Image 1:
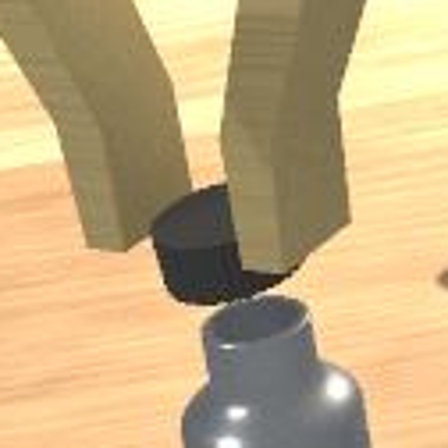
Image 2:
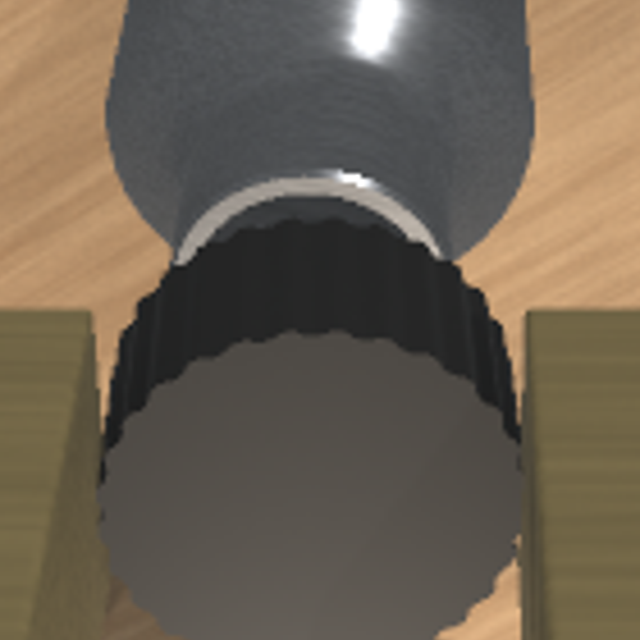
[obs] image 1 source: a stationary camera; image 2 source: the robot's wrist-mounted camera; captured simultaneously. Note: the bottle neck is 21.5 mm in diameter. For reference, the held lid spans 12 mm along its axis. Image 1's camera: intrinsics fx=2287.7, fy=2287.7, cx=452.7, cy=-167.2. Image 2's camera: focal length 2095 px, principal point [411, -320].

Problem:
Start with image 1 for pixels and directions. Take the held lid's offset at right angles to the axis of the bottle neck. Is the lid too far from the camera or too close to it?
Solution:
Too close to the camera, by 0.6 mm.
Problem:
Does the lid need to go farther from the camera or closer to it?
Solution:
Farther from the camera, by 0.6 mm.
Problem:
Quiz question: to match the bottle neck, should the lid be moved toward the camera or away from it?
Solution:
Away from it
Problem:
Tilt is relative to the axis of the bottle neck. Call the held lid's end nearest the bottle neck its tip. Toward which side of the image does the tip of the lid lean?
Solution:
Right
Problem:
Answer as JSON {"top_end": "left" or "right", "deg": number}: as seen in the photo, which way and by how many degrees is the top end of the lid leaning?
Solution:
{"top_end": "left", "deg": 4.9}
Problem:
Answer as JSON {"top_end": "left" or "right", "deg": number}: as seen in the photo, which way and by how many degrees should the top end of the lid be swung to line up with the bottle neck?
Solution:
{"top_end": "right", "deg": 4.9}
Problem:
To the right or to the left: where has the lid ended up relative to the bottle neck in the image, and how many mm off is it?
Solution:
To the left, 1.5 mm
